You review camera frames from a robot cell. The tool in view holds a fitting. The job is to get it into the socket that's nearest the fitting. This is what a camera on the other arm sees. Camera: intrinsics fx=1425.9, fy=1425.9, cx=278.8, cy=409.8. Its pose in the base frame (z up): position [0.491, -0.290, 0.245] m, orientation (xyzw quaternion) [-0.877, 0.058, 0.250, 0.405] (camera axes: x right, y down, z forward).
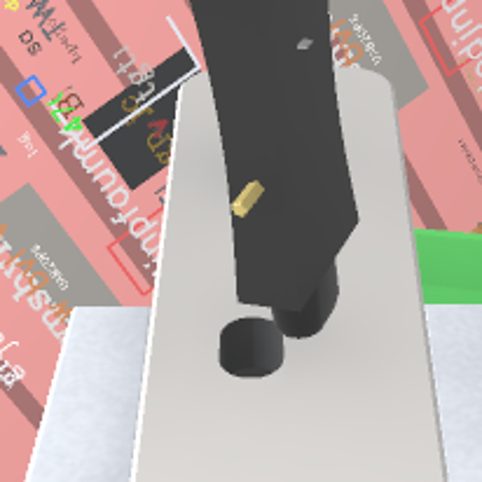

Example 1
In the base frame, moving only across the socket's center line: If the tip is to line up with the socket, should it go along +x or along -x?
-x
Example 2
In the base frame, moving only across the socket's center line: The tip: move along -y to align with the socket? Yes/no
Yes
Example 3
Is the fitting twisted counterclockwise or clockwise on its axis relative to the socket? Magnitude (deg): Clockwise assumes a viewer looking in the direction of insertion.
Clockwise, 23°
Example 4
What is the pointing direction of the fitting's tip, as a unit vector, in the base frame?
[-0.37, -0.03, -0.93]
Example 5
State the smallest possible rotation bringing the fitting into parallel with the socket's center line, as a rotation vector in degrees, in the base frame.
[-1, 6, 0]
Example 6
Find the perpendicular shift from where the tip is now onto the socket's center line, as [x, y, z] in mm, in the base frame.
[-3.9, -1.6, 2.2]
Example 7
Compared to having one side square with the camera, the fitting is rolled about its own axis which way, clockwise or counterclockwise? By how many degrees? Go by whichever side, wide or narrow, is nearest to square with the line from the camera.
Clockwise, 26°
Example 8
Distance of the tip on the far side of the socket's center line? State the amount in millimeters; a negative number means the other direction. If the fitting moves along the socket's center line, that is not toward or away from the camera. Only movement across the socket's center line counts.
1.1
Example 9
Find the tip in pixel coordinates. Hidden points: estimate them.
[307, 315]
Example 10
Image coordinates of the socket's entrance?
[251, 346]
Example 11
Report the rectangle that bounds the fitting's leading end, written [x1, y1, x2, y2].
[279, 293, 335, 338]
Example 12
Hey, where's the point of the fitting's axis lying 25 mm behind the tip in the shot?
[269, 29]
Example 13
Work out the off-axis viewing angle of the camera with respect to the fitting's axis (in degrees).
55°
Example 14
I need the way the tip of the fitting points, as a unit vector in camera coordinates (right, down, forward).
[0.12, 0.77, 0.63]
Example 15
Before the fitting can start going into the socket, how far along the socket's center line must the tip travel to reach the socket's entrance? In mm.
2.3 mm
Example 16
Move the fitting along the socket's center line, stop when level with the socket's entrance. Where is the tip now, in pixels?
[307, 338]
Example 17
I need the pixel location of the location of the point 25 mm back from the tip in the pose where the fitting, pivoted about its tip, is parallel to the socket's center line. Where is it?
[308, 25]
